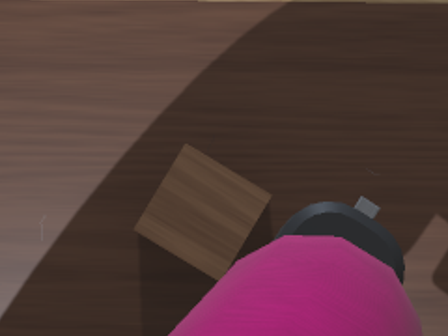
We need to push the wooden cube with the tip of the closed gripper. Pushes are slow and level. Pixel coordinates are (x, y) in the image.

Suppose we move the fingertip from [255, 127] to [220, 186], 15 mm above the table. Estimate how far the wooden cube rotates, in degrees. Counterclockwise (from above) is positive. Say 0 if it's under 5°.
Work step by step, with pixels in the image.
In the image, it goes mostly down.
The center of mass is at [203, 214].
The push's line passes through the center of mass.
Pushing down, through the center of mass, slides it with almost no turn.
Answer: 0
